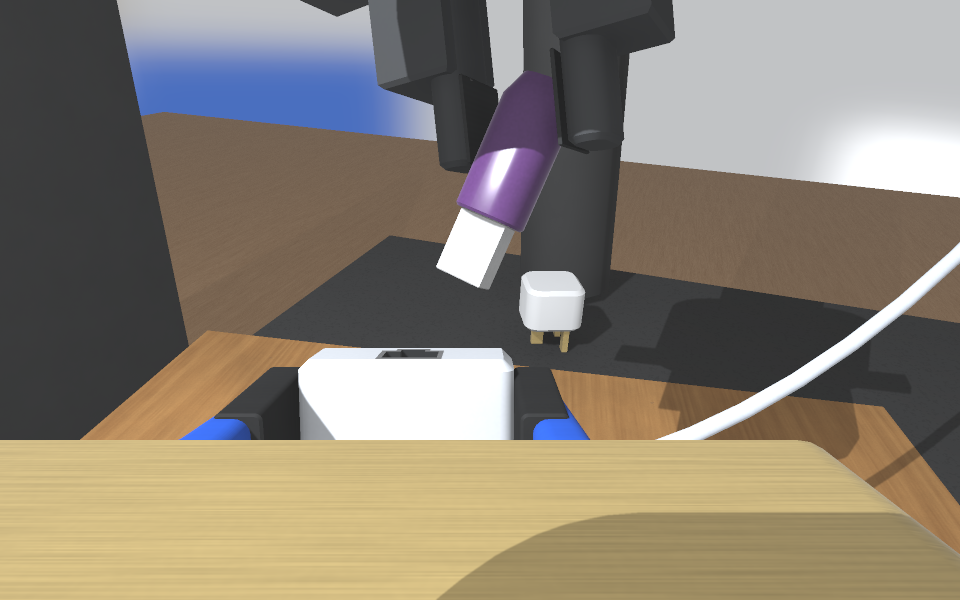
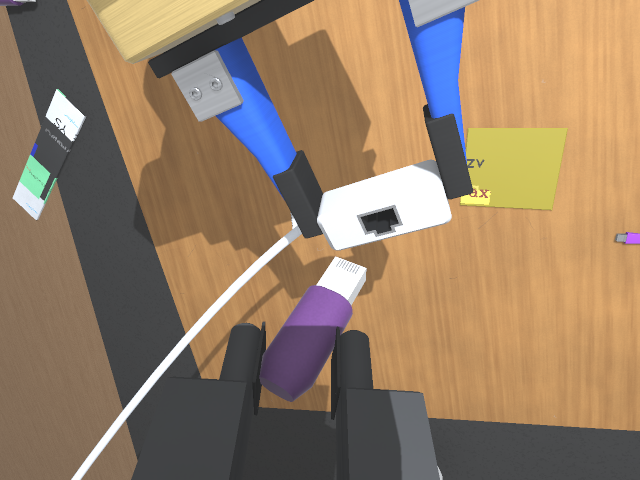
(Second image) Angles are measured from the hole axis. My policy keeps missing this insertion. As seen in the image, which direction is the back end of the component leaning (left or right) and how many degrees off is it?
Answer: Left, 22 degrees
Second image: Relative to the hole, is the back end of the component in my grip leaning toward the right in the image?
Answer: No
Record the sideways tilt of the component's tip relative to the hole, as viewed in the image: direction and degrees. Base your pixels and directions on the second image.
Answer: Right, 22°
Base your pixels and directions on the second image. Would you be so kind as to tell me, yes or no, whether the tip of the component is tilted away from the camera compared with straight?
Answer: No
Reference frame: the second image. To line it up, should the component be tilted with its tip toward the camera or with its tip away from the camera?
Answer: Tilt it 9° with its tip away from the camera.
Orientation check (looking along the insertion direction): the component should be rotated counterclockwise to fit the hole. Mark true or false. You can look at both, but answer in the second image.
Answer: True
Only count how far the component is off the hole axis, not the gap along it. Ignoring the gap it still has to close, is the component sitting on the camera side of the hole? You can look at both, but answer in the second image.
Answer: No
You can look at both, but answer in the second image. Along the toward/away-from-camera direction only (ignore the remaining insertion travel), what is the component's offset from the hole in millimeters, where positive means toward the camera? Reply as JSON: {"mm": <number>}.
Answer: {"mm": -8.5}
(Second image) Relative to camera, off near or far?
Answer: Far
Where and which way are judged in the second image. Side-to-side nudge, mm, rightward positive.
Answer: 9.0 mm
